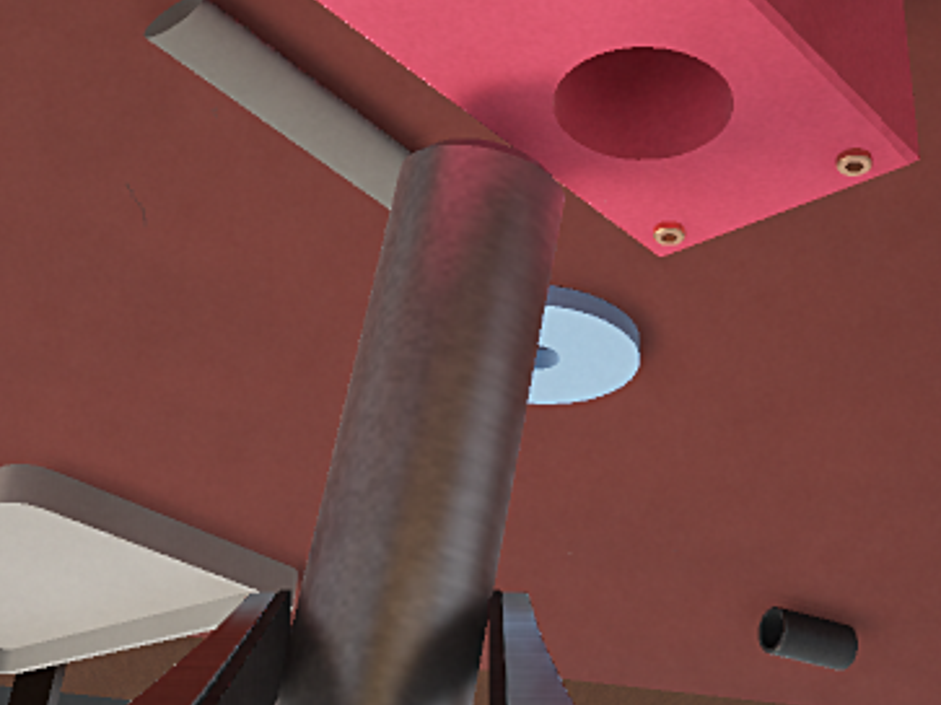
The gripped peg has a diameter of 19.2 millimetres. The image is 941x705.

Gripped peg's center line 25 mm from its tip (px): [442, 374]
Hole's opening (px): [642, 106]
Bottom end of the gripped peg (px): [485, 171]
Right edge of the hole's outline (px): [732, 111]
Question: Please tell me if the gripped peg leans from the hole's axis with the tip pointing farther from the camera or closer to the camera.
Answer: Closer
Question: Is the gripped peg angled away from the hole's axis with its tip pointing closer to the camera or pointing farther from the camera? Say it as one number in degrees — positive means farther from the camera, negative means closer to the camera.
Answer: -8
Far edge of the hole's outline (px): [635, 159]
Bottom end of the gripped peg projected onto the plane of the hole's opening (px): [488, 134]
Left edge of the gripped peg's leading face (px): [420, 161]
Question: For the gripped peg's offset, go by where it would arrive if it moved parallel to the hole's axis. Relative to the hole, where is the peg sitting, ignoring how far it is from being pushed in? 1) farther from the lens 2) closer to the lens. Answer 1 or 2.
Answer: 1
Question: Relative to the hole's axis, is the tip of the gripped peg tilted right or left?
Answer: Right
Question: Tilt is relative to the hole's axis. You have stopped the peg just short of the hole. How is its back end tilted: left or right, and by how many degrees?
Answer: Left, 6°
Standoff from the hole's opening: 5 mm
